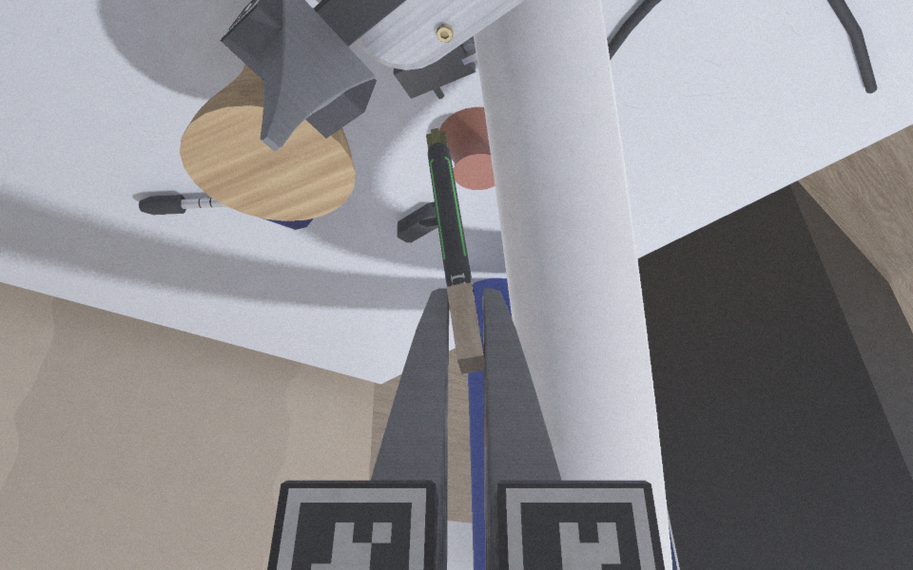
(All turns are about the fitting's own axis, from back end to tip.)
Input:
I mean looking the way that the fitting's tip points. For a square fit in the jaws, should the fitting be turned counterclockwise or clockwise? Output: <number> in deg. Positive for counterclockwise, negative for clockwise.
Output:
-6
